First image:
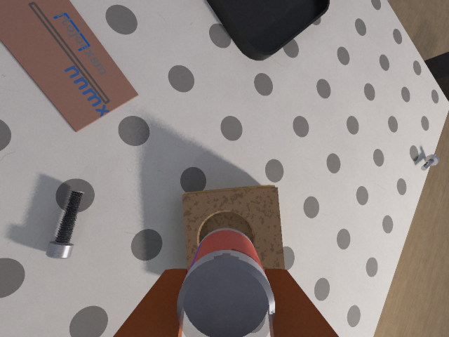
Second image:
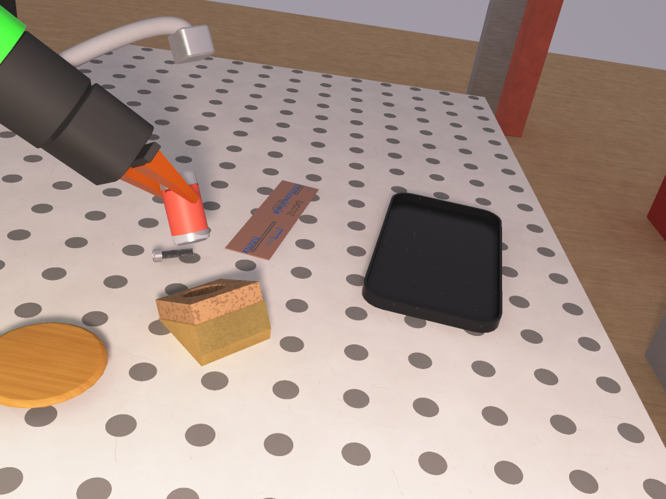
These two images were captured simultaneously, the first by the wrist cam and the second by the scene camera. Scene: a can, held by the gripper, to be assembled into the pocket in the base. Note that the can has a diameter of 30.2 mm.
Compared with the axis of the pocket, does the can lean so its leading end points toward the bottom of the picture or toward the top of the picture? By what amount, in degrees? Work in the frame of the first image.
0.0 deg
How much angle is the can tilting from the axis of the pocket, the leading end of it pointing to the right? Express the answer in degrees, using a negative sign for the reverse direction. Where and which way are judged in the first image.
-0.2
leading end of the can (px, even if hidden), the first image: (226, 257)
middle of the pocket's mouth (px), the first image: (226, 239)
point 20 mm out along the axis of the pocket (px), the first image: (226, 246)
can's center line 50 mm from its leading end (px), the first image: (226, 299)
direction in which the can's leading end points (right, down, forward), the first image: [0.00, 0.05, 1.00]
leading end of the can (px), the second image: (192, 241)
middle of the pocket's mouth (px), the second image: (203, 290)
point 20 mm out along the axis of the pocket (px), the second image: (198, 267)
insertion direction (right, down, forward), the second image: [0.19, 0.97, 0.16]
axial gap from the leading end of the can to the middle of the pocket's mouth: 41.8 mm
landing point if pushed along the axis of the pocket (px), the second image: (203, 290)
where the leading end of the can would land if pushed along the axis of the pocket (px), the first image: (226, 239)
